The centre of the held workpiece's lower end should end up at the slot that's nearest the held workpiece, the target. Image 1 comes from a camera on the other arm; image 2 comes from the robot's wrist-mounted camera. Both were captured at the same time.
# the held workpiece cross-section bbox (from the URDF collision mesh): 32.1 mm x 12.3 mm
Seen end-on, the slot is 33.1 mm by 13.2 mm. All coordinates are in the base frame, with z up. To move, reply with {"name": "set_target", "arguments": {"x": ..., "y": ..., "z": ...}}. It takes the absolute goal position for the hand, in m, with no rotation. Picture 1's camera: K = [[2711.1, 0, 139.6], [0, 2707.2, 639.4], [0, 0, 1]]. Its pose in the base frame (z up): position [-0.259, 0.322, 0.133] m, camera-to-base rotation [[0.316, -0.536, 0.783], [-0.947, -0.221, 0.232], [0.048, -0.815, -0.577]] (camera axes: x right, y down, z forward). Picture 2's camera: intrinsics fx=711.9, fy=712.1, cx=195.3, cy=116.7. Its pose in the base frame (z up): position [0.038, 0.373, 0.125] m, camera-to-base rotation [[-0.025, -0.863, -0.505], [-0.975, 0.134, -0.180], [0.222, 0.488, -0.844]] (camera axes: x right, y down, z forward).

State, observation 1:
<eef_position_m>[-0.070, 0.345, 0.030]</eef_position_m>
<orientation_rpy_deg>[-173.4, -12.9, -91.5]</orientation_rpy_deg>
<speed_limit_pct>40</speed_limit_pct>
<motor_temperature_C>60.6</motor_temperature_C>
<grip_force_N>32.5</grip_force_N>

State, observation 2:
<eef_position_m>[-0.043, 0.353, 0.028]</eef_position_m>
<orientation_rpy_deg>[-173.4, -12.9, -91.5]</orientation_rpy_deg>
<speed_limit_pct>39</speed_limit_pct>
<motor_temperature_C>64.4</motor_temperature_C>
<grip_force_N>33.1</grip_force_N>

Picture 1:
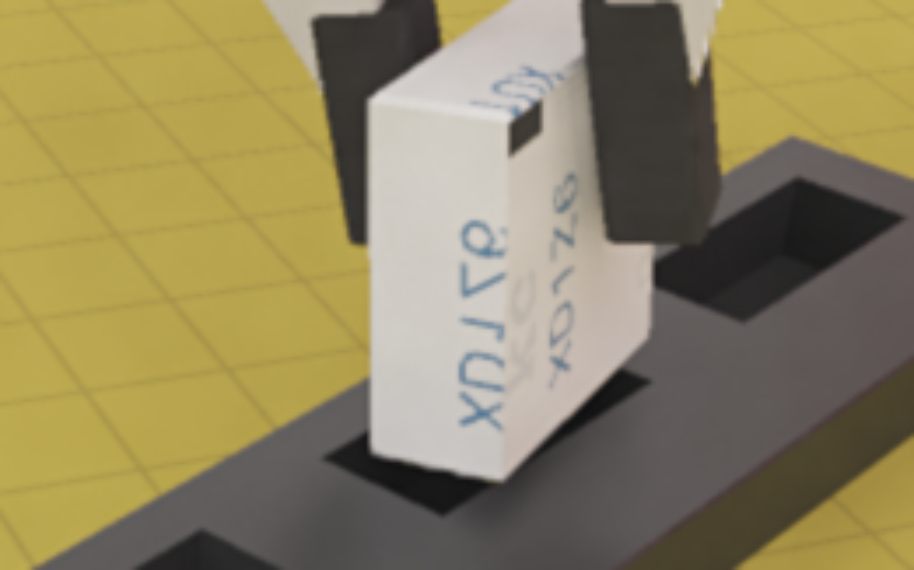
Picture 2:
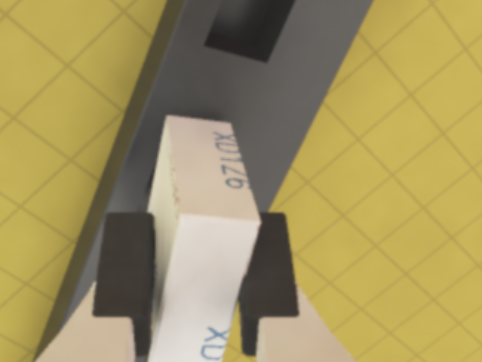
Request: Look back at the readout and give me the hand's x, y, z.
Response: [-0.043, 0.353, 0.028]
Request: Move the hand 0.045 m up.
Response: {"name": "set_target", "arguments": {"x": -0.043, "y": 0.353, "z": 0.073}}
